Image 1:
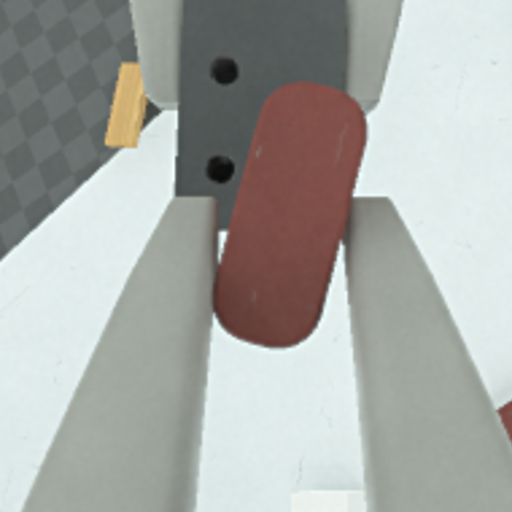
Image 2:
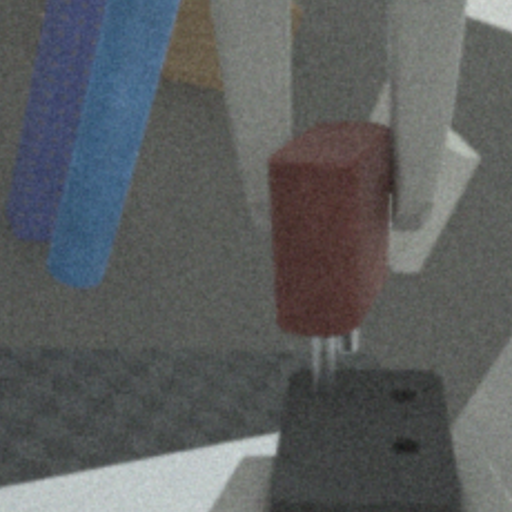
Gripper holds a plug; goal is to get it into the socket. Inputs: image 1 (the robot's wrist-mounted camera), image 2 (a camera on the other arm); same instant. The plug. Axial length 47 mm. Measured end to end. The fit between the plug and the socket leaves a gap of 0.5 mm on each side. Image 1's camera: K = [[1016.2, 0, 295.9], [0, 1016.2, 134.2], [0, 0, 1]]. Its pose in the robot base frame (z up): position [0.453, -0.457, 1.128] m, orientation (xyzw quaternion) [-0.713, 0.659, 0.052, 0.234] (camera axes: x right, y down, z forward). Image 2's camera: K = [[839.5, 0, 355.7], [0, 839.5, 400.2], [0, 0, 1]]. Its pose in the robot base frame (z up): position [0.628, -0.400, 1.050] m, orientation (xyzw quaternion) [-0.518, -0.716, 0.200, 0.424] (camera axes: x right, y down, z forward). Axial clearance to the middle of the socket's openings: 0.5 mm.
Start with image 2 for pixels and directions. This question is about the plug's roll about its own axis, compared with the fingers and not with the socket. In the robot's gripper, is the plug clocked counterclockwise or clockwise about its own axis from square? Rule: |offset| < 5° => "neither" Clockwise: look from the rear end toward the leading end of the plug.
clockwise
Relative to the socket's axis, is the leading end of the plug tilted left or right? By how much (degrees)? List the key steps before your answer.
Leading end at (336, 369)
30 mm back along its center line: (334, 229)
If it were straight, that would be at (334, 229)
The difference has a component of 0.0 px right
At about 5.21 px/mm, that's 0.0 / 5.21 = 0.0 mm
Its rear end leans asin(0.0 / 30) = 0° that way
Final answer: 0°
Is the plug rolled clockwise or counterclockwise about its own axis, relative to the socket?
clockwise
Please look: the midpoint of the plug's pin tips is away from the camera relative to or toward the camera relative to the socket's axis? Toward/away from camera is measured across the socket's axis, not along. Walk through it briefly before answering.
Leading end at (336, 369), socket at (403, 418)
Gap along the axis ≈ 0.5 mm
Pushed straight in, it lands at (336, 371)
Its miss has a component of 46.5 px away from the camera
Scale that way ≈ 2.38 px/mm
Offset = 46.5 / 2.38 = 19.5 mm
Final answer: away
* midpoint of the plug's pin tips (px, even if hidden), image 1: (288, 224)
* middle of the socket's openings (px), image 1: (222, 119)
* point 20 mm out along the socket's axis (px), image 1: (216, 103)
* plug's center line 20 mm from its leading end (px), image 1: (289, 220)
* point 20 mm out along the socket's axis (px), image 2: (406, 321)
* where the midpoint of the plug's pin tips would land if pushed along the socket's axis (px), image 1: (288, 225)
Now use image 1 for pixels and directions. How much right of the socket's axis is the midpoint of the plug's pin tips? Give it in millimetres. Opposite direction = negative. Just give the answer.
12.5
